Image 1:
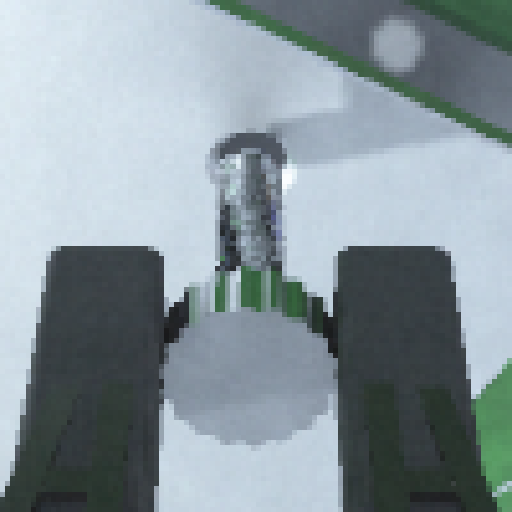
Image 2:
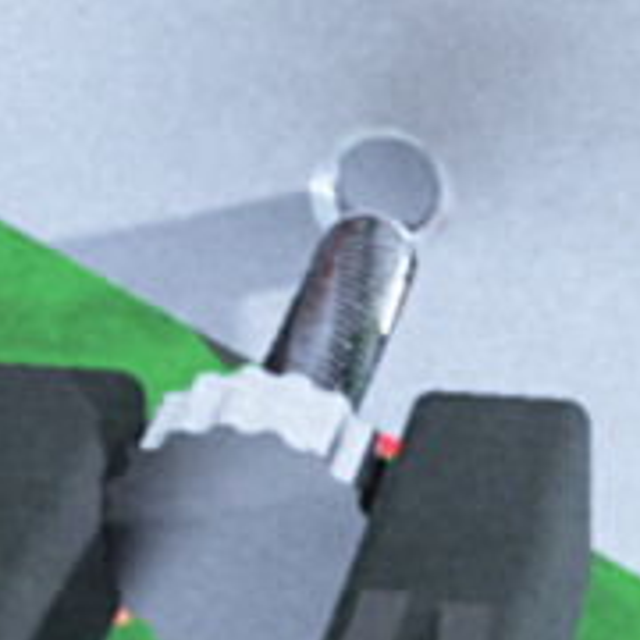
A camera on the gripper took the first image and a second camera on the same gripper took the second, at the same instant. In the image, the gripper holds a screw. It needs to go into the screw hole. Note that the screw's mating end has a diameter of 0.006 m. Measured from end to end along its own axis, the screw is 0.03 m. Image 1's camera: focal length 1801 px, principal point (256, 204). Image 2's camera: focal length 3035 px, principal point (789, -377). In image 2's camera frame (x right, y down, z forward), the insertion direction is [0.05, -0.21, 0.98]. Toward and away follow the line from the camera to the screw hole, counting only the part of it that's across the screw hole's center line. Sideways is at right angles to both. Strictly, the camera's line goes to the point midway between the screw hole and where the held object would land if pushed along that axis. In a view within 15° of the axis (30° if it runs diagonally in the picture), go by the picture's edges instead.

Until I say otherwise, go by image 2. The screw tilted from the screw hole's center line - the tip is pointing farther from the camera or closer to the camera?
Closer
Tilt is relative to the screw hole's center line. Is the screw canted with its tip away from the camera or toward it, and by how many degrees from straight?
Tip toward the camera, 5°
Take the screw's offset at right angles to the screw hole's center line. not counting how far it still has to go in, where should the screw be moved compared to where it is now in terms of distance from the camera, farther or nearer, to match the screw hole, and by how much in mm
nearer, 1.9 mm
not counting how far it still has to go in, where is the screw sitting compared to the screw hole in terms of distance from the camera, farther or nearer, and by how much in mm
farther, 1.9 mm
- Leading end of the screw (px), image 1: (250, 174)
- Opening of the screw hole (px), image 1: (251, 166)
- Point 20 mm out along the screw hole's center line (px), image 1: (243, 305)
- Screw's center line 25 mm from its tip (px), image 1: (249, 341)
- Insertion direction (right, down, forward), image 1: [0.03, -0.62, 0.78]
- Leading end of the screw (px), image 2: (369, 254)
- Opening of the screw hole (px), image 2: (382, 195)
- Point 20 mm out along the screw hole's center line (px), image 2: (314, 343)
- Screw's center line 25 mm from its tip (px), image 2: (262, 494)
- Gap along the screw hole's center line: 4.0 mm
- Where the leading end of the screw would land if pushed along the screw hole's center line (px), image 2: (382, 226)
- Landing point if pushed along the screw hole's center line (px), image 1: (251, 149)
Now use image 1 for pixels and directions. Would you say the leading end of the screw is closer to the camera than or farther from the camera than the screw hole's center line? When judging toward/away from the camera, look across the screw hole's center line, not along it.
Closer
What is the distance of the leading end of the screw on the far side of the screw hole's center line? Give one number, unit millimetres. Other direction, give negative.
-2.0
